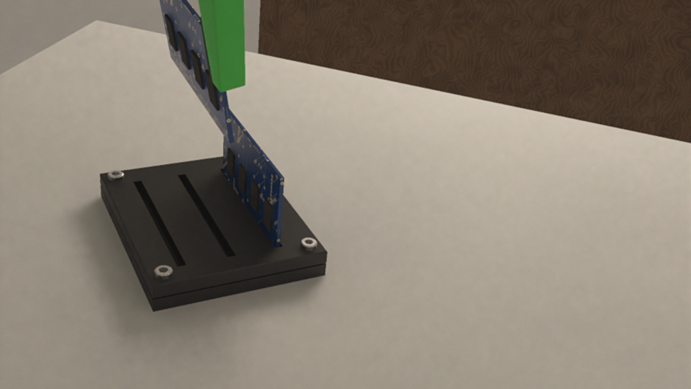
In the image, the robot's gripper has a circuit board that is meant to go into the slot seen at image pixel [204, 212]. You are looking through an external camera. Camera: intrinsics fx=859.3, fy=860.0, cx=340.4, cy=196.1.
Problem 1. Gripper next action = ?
Swing the circuit board's top 9° right and 7° away from the camera, pivoting on its bottom. Move the circuit board 2.1 mm right and 26.3 mm away from the camera. Then guide it straight in.
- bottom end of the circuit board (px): (200, 97)
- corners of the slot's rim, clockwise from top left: (177, 175), (185, 174), (235, 255), (227, 257)
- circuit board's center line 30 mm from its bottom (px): (185, 15)
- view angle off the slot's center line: 57°
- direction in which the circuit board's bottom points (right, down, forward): [0.05, 0.78, 0.63]
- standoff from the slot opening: 62.6 mm
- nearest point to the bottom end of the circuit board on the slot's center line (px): (206, 66)
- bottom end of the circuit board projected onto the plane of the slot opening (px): (198, 250)
